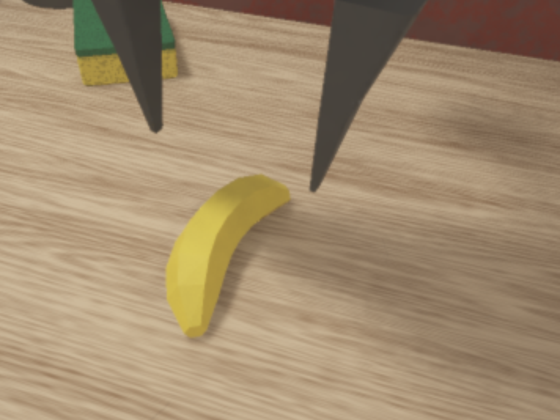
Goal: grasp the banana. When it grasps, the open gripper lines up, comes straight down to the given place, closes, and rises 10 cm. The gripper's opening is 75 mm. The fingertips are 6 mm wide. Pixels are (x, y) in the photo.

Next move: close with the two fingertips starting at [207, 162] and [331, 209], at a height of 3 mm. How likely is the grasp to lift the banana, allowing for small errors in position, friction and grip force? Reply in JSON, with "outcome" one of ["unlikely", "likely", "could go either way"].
{"outcome": "could go either way"}
